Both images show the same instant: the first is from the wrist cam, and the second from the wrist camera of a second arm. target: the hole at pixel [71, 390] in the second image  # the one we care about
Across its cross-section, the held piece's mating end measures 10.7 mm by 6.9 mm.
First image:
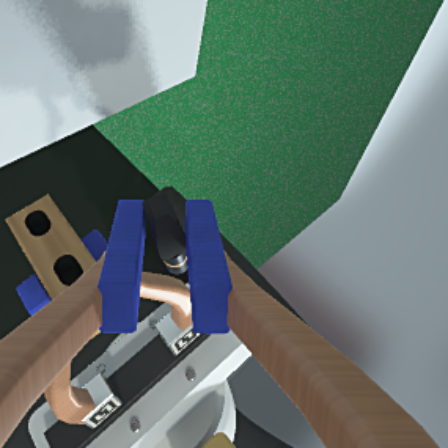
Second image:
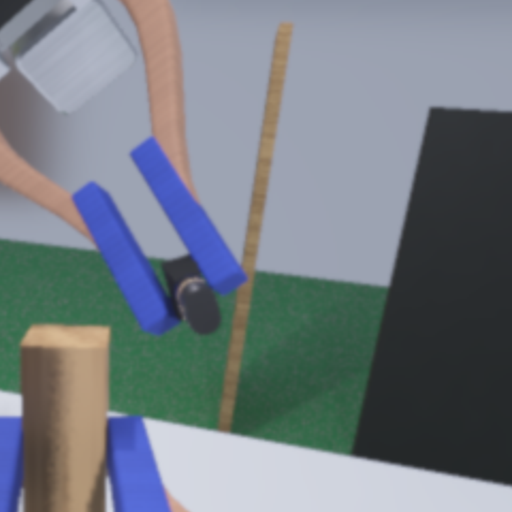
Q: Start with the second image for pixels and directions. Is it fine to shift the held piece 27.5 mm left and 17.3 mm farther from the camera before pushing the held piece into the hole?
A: Not yet. Tilt the held piece's rear end 7 degrees right and 4 degrees farther from the camera, pivoting on its tip. Twist it 17 degrees counterclockwise, as seen from its rear end. Then make that move, and slide it straight in.

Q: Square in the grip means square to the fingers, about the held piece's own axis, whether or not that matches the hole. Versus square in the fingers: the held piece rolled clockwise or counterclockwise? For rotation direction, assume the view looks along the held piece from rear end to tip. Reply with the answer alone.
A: Counterclockwise
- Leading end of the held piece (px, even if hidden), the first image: x=175, y=257
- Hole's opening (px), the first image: x=68, y=269
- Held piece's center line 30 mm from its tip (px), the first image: x=158, y=208
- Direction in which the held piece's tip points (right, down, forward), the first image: [0.15, 0.63, 0.76]
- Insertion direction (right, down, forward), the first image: [0.10, 0.72, 0.68]
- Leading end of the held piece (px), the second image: x=203, y=311
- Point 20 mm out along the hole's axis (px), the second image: x=79, y=361
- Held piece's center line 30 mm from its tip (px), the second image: x=177, y=276
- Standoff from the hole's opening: 0.7 mm
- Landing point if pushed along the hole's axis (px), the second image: x=203, y=312
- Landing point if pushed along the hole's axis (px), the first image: x=175, y=258

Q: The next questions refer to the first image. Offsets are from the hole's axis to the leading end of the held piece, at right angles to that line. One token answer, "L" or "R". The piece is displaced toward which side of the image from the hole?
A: R

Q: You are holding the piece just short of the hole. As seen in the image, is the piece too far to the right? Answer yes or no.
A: Yes
